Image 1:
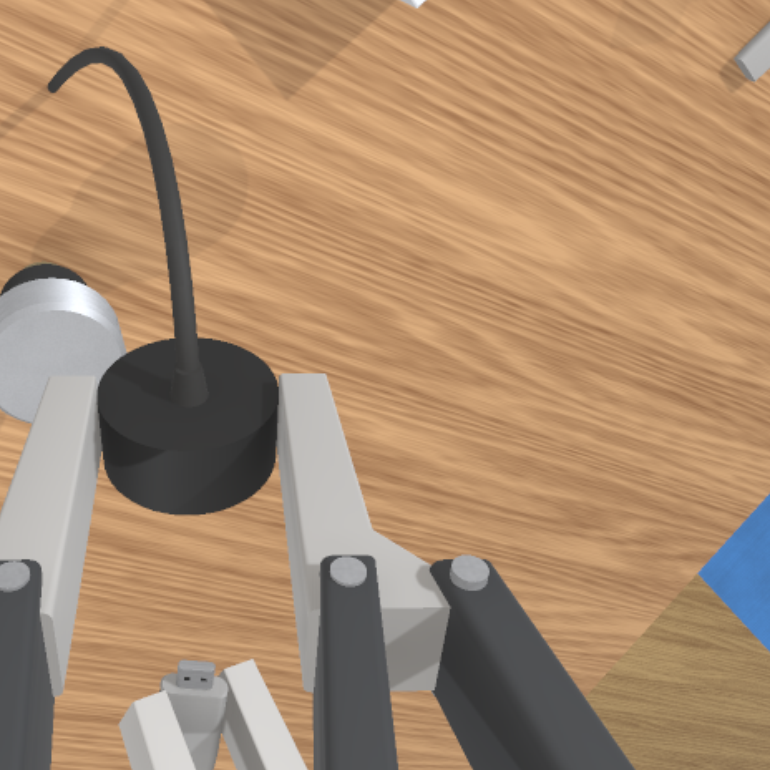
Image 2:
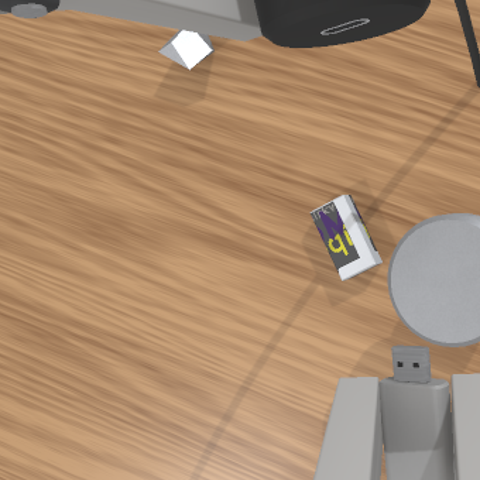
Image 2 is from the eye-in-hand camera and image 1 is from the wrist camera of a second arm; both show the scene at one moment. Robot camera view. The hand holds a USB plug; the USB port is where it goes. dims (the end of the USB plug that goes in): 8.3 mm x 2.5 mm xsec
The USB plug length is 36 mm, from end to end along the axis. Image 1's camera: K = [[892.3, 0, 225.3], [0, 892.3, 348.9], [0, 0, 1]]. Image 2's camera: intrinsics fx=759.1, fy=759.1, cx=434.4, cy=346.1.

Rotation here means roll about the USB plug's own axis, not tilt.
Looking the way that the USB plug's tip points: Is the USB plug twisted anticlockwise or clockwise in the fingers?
anticlockwise
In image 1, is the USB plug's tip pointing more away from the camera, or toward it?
toward
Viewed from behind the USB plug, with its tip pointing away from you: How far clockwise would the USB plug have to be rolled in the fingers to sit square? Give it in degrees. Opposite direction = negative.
+29
